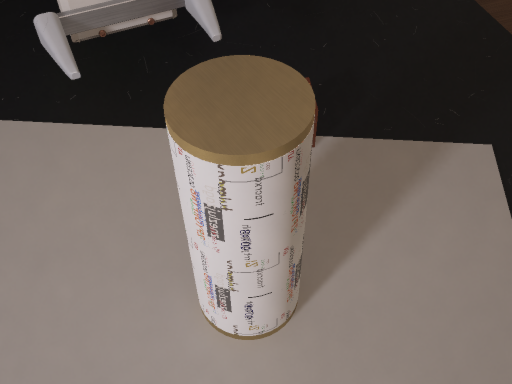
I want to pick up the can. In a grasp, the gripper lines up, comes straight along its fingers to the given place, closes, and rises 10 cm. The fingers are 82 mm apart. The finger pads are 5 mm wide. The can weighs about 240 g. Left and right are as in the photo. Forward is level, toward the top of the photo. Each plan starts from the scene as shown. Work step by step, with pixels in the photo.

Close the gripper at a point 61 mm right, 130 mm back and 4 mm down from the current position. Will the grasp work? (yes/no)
Open fingertips: (160, 269) and (328, 207)
Their height above the table: 59 mm
Way in: clear.
The fingers overlap it by 32 mm from their tips.
Width at the pads: 52 mm
Once gripped, the pads press on it head-on.
Weight: about 240 g
Center of mass: (245, 217)
The pads can hold that.
Answer: yes

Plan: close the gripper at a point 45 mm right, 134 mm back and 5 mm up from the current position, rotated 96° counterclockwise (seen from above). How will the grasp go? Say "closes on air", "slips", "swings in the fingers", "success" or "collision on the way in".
Open fingertips: (171, 173) and (257, 307)
Their height above the table: 67 mm
Way in: clear.
The fingers overlap it by 9 mm from their tips.
They meet a corner or a slope.
That's too steep for friction to hold.
Answer: slips

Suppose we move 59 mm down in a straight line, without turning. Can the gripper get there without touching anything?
Path of the gripper's tip: (148, 56) to (162, 128)
Height above the table: 62 mm to 4 mm
After 31 mm, the body of the gripper hits the table at (120, 44).
Answer: No.

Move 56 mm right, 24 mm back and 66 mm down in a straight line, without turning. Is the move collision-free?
Path of the gripper's tip: (148, 56) to (244, 160)
Height above the table: 62 mm to -4 mm
After 40 mm, the body of the gripper hits the table at (149, 51).
Answer: No.

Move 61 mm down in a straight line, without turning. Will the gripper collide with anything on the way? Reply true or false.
Path of the gripper's tip: (148, 56) to (163, 131)
Height above the table: 62 mm to 1 mm
After 30 mm, the body of the gripper hits the table at (120, 43).
Answer: true
